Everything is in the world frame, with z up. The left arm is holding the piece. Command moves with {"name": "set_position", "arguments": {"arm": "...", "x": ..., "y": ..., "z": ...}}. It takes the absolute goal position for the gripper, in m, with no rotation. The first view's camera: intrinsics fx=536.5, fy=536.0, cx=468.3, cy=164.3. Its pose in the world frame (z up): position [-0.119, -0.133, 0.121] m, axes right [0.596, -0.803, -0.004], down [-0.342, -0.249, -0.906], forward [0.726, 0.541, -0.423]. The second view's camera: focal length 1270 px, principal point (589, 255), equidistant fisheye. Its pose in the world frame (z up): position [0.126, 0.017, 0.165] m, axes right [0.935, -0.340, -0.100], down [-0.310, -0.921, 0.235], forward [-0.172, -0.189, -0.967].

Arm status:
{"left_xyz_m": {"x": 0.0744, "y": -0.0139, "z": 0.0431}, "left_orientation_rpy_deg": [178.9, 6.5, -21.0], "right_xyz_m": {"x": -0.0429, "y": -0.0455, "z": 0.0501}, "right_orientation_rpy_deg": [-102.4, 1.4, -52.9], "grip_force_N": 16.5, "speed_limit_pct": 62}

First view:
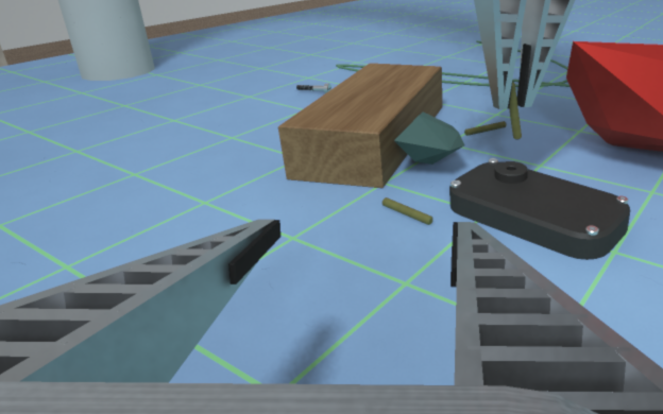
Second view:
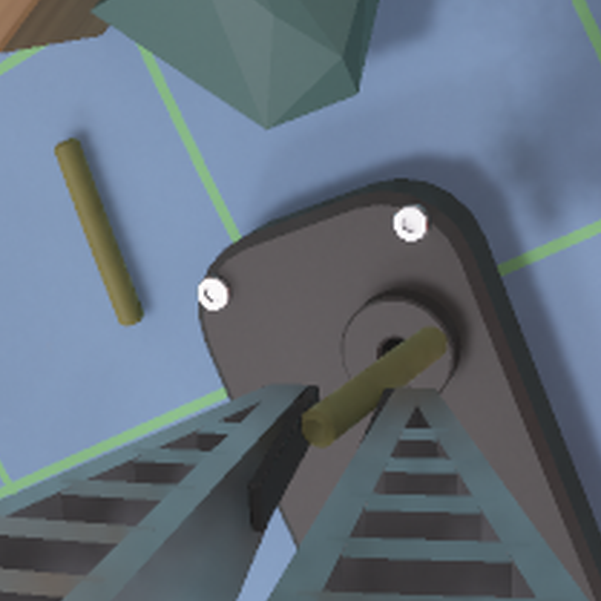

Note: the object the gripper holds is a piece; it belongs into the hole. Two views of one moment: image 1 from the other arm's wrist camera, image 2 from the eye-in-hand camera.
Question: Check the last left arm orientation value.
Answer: [178.9, 6.5, -21.0]
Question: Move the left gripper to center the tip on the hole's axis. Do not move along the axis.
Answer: {"name": "set_position", "arguments": {"arm": "left", "x": 0.0653, "y": -0.0166, "z": 0.0431}}
